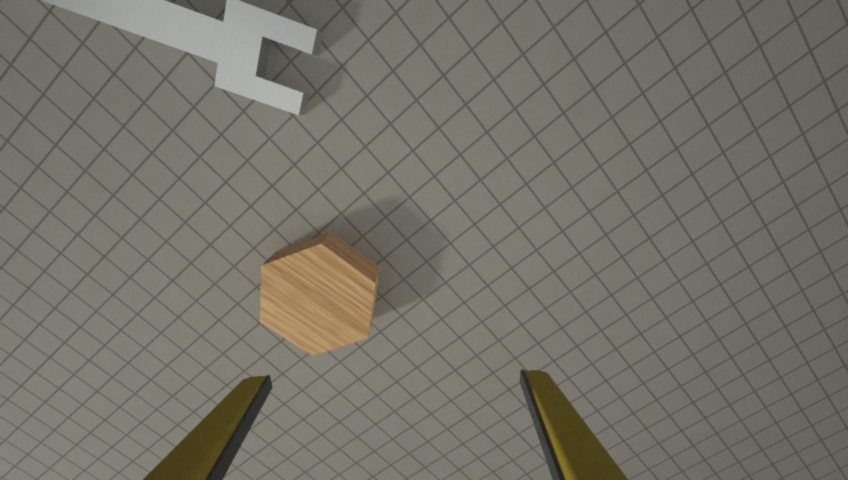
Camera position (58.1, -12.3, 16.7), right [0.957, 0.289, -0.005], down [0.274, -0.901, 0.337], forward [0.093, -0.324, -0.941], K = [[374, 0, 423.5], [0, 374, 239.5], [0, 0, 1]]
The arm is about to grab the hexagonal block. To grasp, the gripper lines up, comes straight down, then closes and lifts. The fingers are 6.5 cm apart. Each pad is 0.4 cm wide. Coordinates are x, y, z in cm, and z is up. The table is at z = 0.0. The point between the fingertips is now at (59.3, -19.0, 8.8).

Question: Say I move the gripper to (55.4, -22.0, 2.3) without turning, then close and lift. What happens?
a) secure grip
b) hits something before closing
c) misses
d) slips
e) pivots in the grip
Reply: c
